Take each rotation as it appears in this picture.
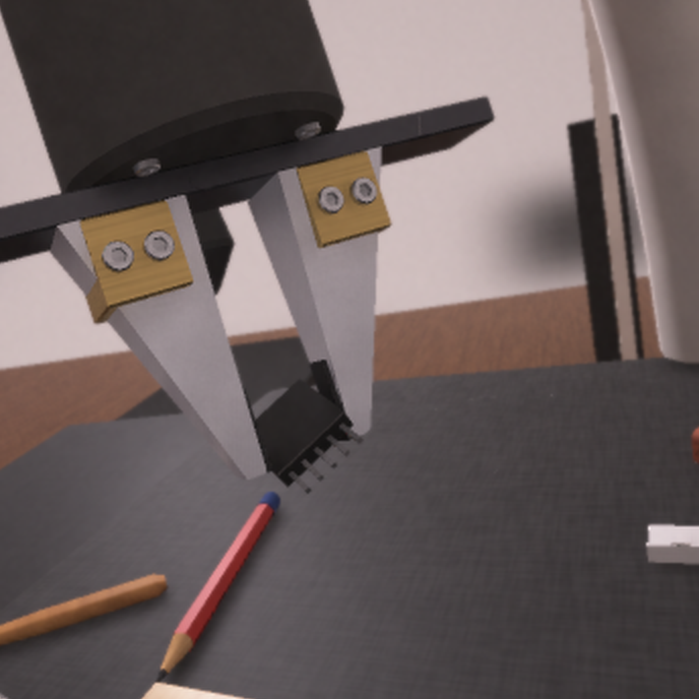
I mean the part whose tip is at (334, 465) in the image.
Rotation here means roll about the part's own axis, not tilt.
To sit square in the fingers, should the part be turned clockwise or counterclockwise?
clockwise
